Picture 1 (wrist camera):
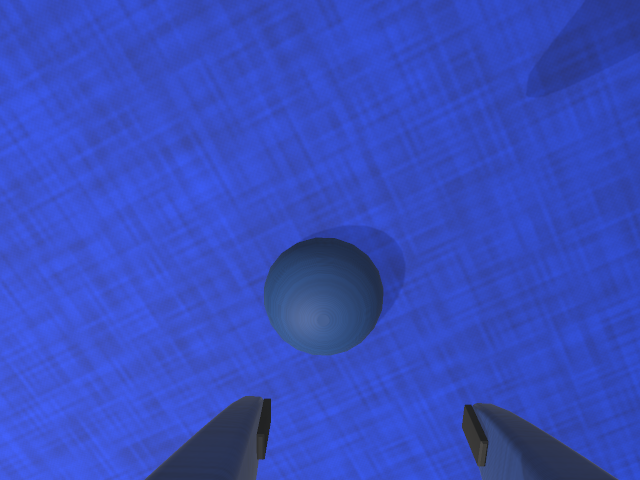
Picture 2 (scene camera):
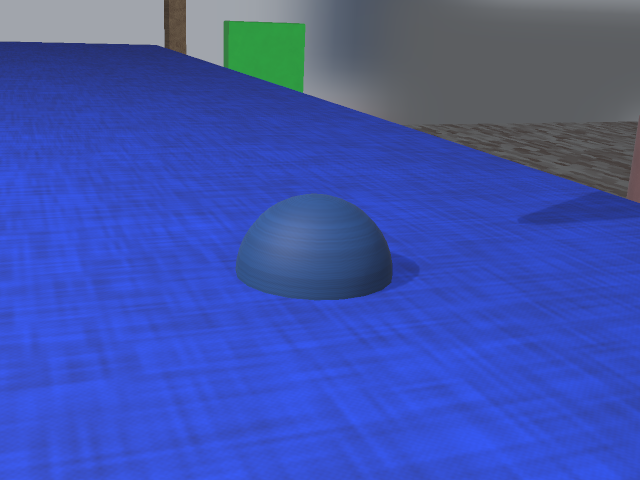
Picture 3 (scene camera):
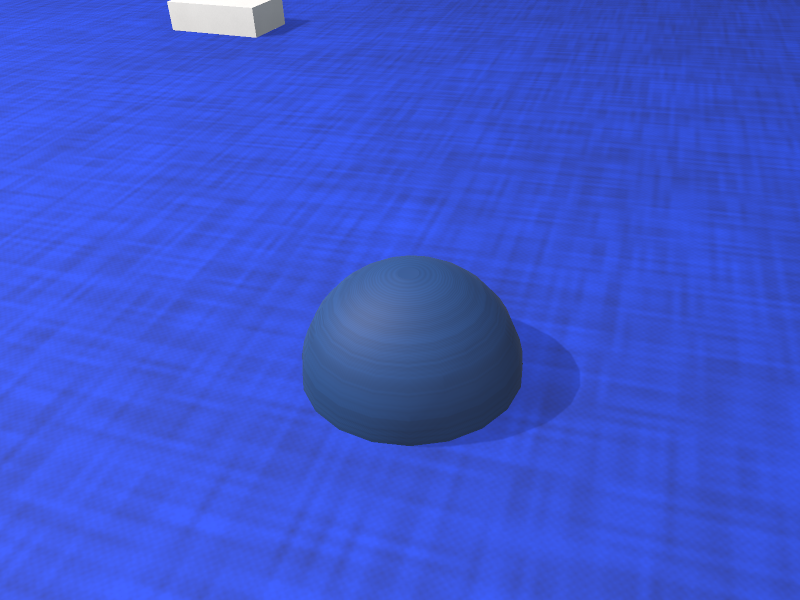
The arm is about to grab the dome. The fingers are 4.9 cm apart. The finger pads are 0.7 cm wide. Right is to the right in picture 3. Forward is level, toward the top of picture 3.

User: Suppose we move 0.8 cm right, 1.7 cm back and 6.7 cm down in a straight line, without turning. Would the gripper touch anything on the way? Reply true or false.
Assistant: false
